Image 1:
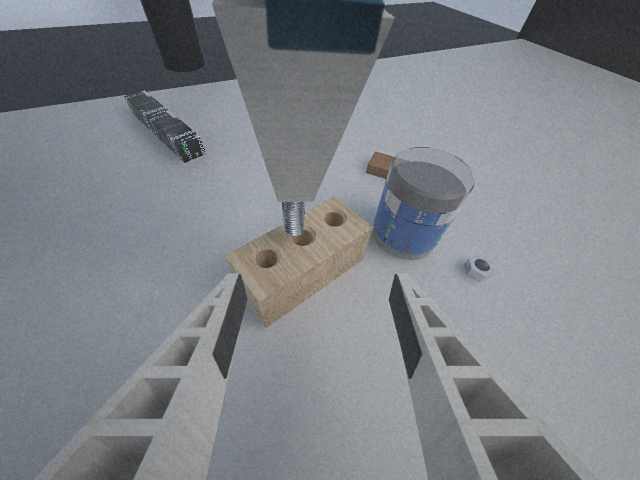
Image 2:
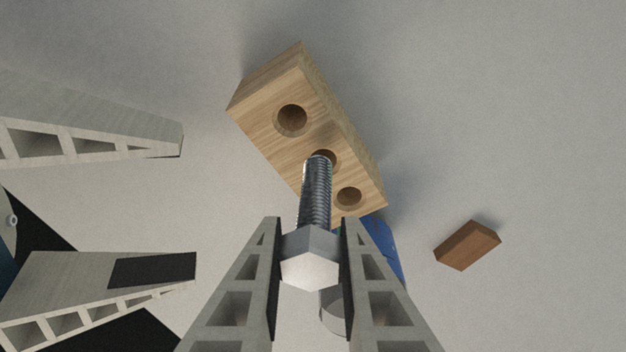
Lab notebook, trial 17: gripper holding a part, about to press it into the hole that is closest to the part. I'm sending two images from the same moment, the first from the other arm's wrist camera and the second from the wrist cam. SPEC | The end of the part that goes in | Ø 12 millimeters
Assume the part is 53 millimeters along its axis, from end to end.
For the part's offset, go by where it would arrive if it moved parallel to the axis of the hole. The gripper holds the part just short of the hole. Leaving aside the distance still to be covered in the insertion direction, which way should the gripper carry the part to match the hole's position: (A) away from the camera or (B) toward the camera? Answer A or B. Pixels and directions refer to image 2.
A
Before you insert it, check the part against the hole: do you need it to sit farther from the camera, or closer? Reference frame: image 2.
Farther
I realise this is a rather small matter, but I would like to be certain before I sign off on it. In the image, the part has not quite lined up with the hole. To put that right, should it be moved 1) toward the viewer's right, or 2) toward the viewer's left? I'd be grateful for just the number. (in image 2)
1
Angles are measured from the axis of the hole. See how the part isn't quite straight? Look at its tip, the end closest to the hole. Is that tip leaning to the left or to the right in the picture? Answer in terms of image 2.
Right
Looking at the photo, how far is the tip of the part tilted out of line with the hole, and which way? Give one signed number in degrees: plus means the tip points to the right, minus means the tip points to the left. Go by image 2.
3°
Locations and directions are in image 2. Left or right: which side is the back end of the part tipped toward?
Left
